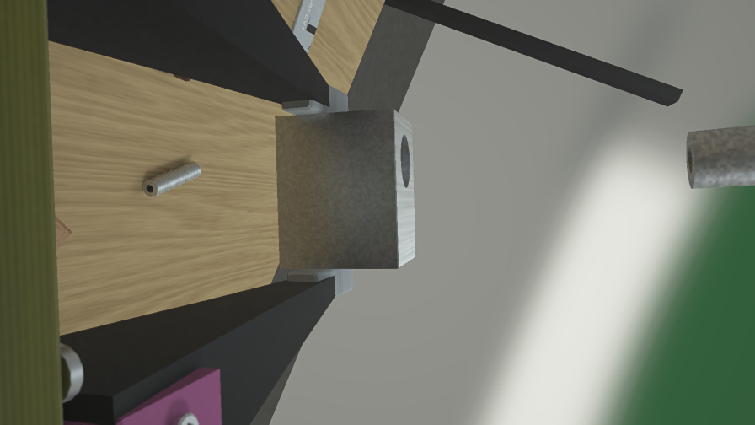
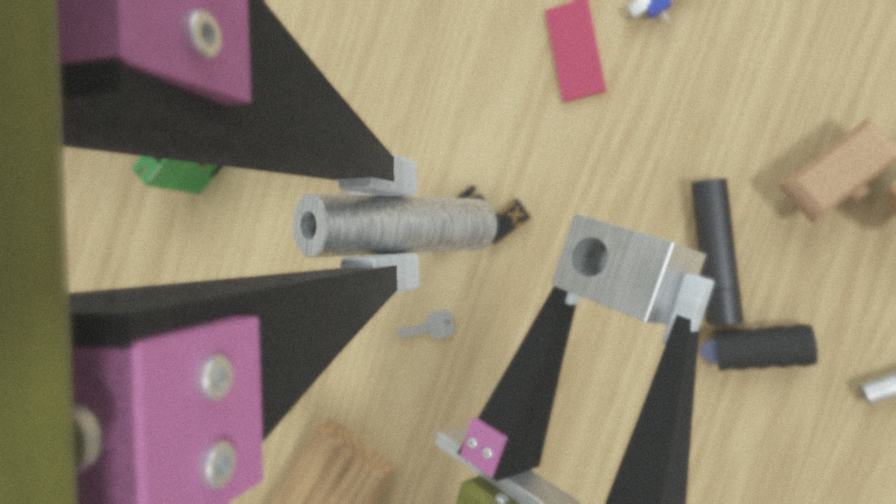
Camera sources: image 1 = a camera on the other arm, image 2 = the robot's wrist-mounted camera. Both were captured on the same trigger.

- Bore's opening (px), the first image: [405, 161]
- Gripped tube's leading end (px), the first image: [690, 160]
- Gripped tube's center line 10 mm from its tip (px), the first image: [741, 156]
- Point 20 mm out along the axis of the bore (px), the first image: [485, 157]
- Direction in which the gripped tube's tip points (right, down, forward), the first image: [-0.92, 0.05, 0.40]
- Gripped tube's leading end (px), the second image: [477, 224]
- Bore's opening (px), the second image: [589, 256]
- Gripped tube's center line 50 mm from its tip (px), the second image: [311, 225]
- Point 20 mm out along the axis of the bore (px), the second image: [559, 249]
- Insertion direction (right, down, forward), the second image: [0.65, 0.13, 0.75]
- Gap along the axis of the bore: 66.2 mm
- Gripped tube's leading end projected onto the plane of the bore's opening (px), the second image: [597, 256]
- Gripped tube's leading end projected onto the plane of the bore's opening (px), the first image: [406, 172]
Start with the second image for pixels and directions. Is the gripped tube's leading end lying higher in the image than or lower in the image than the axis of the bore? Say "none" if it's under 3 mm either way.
none
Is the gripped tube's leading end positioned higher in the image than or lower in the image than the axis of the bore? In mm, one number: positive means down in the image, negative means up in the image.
-0.8
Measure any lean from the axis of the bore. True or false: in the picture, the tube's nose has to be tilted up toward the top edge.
False
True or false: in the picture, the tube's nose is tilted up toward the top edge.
True
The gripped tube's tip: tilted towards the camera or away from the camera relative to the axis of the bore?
Towards
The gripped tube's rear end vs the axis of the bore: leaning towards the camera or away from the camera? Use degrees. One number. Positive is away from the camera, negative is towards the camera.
3
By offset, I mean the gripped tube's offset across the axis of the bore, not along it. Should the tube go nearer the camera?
No
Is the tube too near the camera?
Yes
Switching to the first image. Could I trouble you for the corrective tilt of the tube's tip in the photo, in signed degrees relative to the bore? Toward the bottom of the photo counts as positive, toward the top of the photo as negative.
-3°
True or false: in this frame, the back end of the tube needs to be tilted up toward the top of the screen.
False
